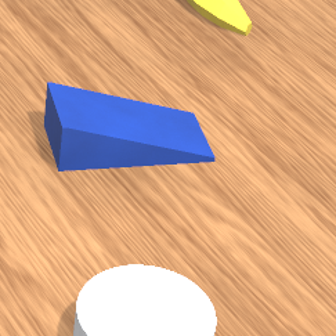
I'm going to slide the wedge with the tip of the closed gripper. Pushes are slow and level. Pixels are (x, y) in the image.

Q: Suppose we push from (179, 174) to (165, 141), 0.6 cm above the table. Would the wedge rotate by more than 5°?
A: Yes.

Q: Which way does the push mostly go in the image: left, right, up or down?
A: up
